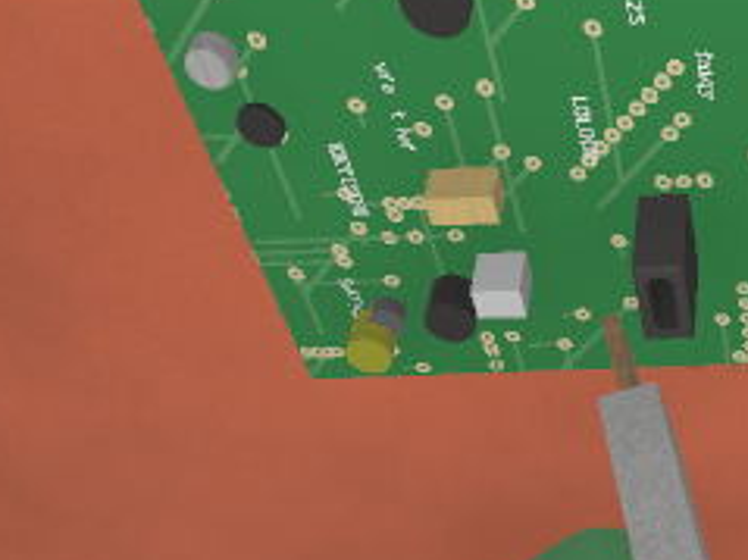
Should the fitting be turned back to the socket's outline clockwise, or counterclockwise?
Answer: clockwise
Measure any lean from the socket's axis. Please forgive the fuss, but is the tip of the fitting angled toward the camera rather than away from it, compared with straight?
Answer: Yes
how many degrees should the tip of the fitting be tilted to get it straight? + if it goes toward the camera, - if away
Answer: -3.0°
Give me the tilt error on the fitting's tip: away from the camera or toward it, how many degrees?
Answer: Toward the camera, 3.0°
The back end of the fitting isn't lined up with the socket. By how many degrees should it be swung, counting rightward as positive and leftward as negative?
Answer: -14.6°
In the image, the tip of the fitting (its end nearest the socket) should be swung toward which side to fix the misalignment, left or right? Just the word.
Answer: right
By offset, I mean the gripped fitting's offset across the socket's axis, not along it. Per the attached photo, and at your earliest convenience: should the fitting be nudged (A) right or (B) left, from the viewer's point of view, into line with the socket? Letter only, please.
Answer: A
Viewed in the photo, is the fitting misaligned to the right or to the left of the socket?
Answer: Left
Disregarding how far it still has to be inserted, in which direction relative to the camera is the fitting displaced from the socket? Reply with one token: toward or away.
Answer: away
